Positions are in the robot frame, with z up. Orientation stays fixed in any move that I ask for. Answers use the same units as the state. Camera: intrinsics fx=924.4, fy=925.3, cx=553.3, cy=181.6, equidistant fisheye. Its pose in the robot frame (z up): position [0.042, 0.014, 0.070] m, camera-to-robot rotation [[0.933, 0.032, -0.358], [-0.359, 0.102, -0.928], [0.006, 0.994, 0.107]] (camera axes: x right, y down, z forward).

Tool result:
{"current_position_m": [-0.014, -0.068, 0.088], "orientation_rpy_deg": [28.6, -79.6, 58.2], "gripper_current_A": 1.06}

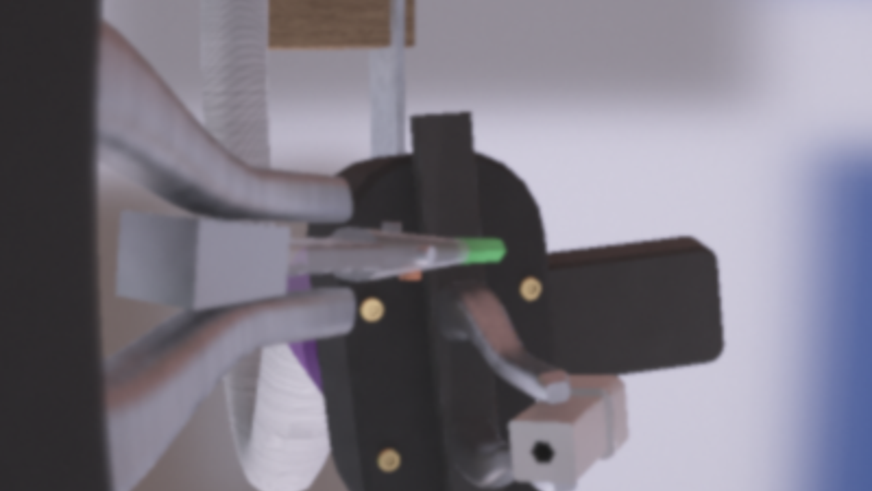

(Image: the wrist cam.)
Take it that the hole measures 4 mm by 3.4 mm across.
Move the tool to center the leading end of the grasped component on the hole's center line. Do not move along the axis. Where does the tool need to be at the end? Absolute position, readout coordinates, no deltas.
[-0.006, -0.067, 0.121]
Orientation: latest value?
[28.6, -79.6, 58.2]
